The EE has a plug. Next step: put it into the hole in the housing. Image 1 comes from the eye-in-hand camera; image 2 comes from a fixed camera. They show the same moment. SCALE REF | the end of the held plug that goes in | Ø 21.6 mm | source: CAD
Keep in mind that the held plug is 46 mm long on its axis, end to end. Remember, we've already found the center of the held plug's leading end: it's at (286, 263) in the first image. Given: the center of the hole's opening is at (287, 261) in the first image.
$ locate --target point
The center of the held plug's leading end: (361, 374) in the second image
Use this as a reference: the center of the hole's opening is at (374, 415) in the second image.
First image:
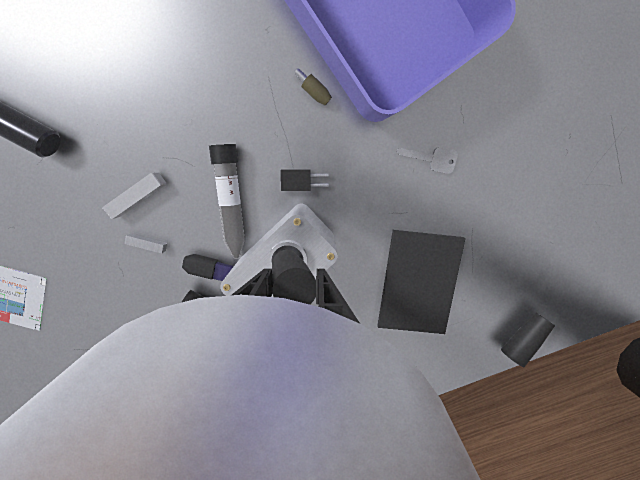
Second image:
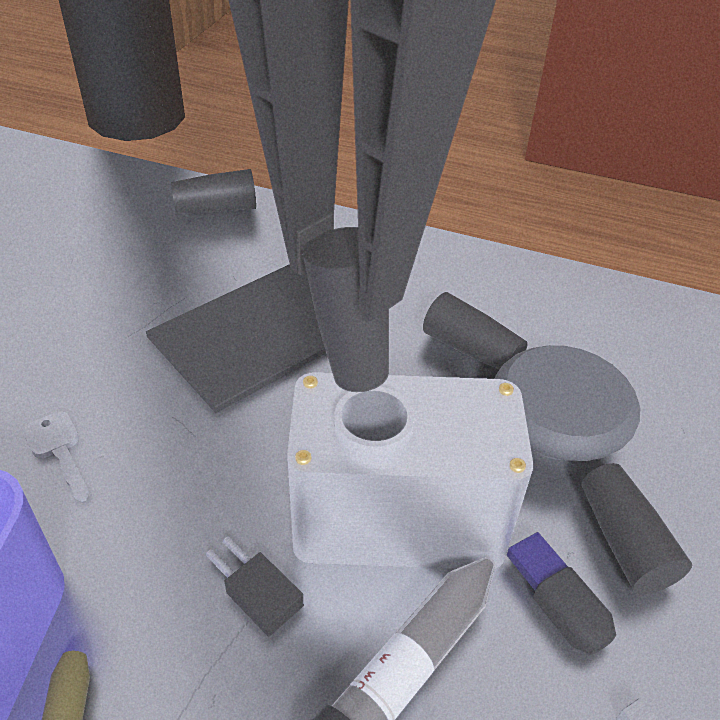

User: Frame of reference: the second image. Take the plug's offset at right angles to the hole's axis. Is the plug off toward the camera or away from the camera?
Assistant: toward the camera
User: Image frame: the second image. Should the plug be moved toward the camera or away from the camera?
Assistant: away from the camera
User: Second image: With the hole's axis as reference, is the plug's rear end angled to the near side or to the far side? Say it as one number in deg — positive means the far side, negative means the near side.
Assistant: 7.0
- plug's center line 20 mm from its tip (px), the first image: (289, 273)
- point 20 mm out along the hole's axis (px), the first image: (284, 270)
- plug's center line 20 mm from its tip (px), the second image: (353, 322)
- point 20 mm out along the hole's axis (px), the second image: (376, 374)
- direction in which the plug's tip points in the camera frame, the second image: [0.12, 0.78, 0.61]
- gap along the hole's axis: 23 mm
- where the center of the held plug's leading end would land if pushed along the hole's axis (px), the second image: (359, 422)
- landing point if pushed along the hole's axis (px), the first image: (289, 252)
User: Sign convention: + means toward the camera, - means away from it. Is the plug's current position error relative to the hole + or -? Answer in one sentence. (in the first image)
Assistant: The error is +.
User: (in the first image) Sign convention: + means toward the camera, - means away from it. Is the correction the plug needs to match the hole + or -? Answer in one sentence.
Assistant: The correction is -.
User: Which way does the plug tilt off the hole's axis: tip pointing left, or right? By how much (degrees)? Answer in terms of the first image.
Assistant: 10.3° left
